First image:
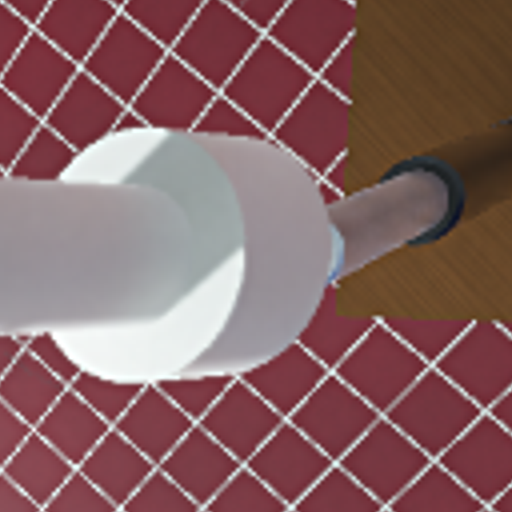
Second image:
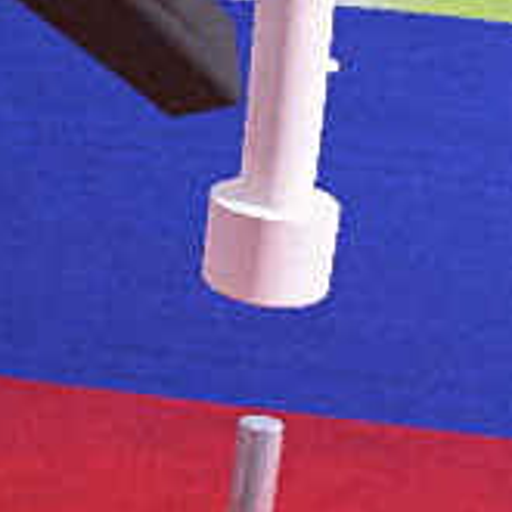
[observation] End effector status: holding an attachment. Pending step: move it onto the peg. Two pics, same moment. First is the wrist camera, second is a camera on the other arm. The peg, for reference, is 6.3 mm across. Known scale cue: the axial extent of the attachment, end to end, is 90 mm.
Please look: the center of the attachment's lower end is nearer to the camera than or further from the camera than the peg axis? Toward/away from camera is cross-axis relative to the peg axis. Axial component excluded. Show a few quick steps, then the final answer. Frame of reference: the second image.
The second image: leading end at [264, 281], peg at [261, 420]
The first image: leading end at [224, 257], peg at [304, 255]
Let g be the gap along the axis, d the offset away from the second image's camera, and s the offset to the right in the second image
s ≈ -1.6 mm
In the second image it looks 18.5 mm out along the axis: 0.97 g + 0.26 d = 18.5
In the first image it looks -2.4 mm across the axis (down is positive): 0.9 d + 0.44 s = -2.4
Solving: g = 19.6 mm, d = -1.9 mm
So: Nearer
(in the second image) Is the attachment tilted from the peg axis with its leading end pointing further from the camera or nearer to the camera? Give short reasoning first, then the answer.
If it were straight, the attachment would be seen about 83° from end-on
It's seen about 68° from end-on
Its rear end leans 83 - 68 = 15° nearer to the camera, so its leading end points further from the camera
So: Further
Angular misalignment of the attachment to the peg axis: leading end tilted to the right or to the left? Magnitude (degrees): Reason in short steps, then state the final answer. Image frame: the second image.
Leading end at [264, 281]
30 mm back along its center line: [289, 58]
If it were straight, that would be at [280, 55]
The difference has a component of 9.6 px to the right
At about 7.77 px/mm, that's 9.6 / 7.77 = 1.2 mm
Its rear end leans asin(1.2 / 30) = 2° that way, so its leading end points to the left
So: 2° left
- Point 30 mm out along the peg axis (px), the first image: [180, 313]
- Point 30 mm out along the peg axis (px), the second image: [283, 204]
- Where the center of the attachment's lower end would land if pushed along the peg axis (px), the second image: [249, 423]
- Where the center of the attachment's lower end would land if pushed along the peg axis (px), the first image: [300, 225]
